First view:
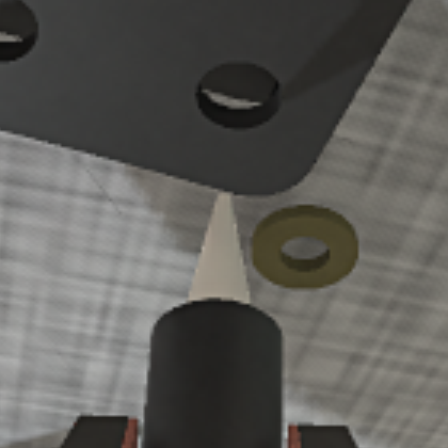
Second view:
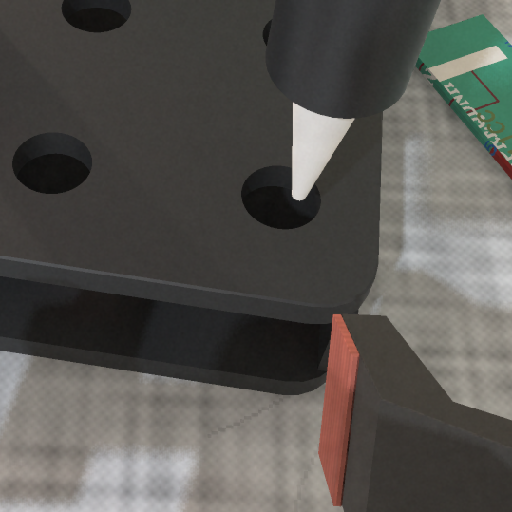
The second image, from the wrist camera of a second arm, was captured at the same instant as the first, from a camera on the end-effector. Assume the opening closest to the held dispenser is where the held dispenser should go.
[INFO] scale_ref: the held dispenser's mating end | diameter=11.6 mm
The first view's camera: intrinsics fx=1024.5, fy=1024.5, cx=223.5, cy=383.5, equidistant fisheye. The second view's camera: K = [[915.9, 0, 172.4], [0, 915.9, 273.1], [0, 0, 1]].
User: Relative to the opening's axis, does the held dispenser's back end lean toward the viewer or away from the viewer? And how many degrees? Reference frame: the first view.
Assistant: Away, 1°

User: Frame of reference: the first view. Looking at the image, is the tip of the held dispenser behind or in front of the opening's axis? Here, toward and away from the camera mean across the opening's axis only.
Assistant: Behind

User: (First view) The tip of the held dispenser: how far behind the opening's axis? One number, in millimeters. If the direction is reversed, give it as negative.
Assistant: 10.3
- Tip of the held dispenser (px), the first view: (223, 198)
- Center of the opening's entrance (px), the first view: (239, 96)
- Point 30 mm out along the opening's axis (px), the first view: (235, 222)
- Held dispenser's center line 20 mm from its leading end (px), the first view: (219, 291)
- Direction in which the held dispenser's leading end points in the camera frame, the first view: [0.03, -0.82, 0.57]
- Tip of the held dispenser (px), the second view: (298, 194)
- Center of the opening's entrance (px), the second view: (281, 196)
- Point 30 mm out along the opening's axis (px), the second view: (311, 76)
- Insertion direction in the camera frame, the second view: [-0.05, 0.54, 0.84]
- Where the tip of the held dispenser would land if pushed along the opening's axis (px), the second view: (285, 244)
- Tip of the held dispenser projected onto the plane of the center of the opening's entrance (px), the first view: (226, 142)

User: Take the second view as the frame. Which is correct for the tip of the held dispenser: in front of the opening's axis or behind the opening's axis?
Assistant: In front

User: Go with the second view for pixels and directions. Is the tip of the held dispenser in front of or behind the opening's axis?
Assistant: In front

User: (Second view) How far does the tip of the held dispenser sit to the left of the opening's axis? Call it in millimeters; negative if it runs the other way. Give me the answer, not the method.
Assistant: -2.8
